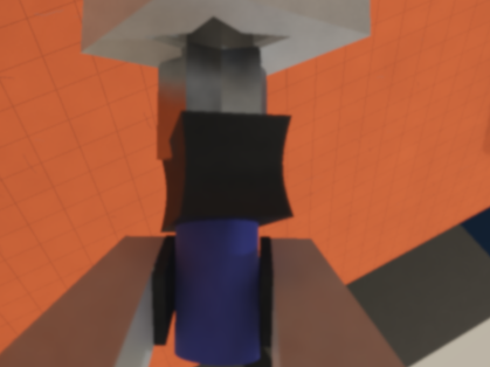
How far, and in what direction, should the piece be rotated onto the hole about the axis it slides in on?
23 degrees clockwise
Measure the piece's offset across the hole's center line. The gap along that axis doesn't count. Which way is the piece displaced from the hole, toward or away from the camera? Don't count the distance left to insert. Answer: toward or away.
away
